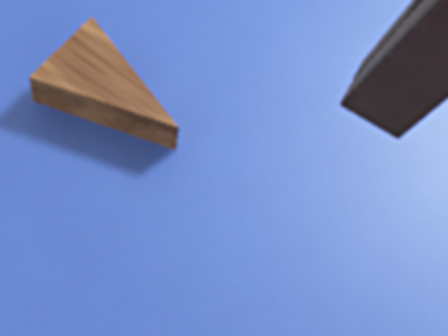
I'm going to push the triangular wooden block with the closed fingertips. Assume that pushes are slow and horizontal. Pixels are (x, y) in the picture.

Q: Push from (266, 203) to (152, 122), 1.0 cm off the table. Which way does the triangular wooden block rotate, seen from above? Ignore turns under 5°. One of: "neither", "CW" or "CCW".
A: neither
